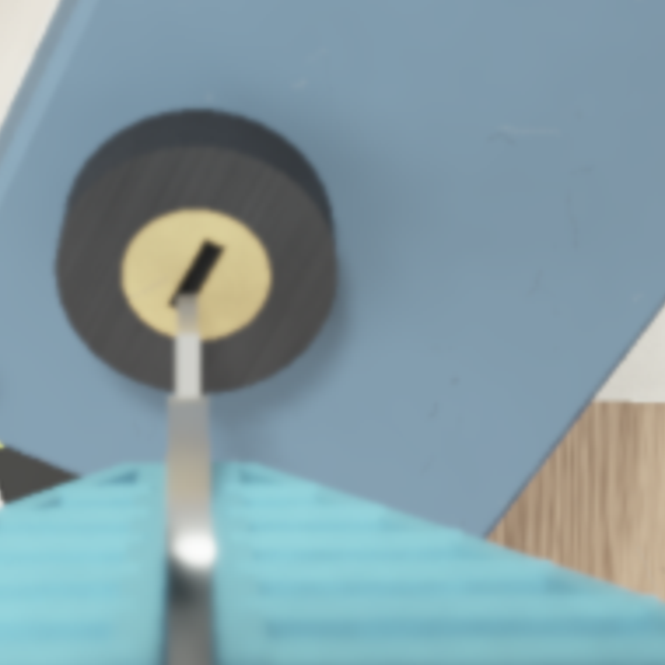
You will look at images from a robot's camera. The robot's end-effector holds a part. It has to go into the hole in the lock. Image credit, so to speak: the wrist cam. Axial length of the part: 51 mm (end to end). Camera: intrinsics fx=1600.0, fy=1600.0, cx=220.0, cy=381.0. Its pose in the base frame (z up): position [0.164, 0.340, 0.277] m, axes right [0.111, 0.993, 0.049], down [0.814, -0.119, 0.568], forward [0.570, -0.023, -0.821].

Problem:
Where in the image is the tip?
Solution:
(187, 305)
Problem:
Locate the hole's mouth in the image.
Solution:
(196, 276)
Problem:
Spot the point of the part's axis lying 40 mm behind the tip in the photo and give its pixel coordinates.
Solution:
(188, 570)
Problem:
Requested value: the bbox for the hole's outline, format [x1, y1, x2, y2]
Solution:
[166, 237, 226, 314]
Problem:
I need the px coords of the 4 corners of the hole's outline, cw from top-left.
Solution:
(204, 237), (226, 247), (187, 314), (166, 305)
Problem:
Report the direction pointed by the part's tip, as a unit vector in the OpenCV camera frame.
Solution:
[-0.02, -0.53, 0.85]
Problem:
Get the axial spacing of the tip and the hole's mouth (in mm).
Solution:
2 mm
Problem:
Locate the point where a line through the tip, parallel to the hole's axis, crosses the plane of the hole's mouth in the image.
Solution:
(188, 293)
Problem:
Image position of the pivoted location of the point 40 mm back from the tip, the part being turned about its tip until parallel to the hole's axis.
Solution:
(170, 577)
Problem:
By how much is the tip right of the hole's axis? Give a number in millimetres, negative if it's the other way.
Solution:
-1
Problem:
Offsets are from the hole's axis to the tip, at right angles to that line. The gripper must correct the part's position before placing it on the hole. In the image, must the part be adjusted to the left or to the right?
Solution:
To the right
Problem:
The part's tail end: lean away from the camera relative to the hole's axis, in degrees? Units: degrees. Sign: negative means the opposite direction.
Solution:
-1
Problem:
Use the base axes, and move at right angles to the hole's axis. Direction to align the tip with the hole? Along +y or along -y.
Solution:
+y
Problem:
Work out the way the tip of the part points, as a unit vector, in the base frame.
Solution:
[0.05, 0.02, -1.00]
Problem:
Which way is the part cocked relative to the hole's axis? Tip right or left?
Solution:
Left
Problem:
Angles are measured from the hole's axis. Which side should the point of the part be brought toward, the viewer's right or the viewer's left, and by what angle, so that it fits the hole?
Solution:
The viewer's right, 2°
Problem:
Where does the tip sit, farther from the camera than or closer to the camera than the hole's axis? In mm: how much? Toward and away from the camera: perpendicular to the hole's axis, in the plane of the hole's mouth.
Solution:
Farther, 2 mm
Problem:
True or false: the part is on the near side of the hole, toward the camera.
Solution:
False
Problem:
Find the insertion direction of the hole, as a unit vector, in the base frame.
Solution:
[0.04, 0.06, -1.00]
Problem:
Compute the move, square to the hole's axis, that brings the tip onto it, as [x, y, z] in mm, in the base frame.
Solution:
[-1.8, 1.0, 0.0]
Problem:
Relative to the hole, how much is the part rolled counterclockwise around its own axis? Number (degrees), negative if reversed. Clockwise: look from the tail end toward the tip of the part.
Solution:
27
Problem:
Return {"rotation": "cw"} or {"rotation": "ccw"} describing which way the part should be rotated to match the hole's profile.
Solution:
{"rotation": "cw"}
